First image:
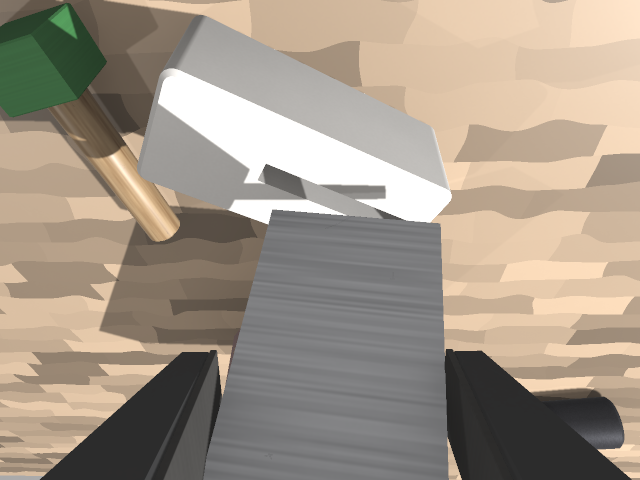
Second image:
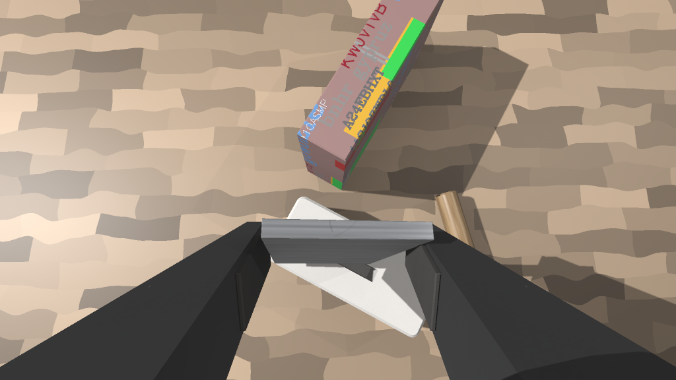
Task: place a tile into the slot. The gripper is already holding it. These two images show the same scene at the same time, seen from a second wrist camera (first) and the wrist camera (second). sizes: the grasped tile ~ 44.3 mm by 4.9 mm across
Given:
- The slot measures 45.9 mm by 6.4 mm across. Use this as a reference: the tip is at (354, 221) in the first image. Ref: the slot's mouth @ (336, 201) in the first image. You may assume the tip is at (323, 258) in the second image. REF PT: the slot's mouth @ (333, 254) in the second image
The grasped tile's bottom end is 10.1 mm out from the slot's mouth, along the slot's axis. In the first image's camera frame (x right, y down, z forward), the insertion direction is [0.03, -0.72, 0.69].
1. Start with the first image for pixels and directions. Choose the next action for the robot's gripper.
Tilt the tile's tail end 7° right and 6° to the near side, pivoting on its tip. Turn it 28° clockwise, as seen from its tail end. Shift the tile 5 mm left and 2 mm to the far side. Then guide it straight in.
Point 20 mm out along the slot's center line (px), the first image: (336, 253)
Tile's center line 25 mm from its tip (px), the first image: (344, 303)
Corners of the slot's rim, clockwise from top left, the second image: (296, 226), (378, 270), (372, 282), (290, 238)
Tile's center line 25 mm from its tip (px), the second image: (329, 252)
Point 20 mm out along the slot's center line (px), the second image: (334, 254)
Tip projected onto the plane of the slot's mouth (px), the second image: (324, 257)
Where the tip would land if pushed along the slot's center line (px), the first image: (353, 196)
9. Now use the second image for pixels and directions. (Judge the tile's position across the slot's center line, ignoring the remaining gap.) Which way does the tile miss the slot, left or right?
left
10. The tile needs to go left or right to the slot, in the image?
Right
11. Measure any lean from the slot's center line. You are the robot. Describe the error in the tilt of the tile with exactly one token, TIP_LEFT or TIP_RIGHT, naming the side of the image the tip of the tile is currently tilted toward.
TIP_LEFT
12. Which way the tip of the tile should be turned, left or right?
It should be turned to the right.
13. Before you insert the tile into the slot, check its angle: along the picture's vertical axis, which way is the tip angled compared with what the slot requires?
Down
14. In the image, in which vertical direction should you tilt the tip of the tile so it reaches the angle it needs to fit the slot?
Up
